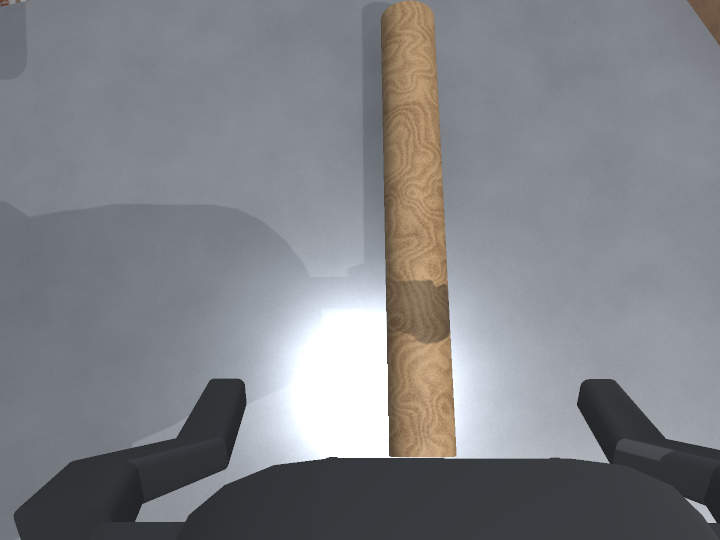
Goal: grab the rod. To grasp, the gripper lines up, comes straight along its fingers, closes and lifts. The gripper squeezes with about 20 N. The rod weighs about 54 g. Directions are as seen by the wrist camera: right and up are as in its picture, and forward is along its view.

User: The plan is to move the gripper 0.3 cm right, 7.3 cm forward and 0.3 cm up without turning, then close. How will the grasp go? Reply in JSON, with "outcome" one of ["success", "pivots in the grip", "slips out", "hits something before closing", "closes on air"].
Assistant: {"outcome": "success"}
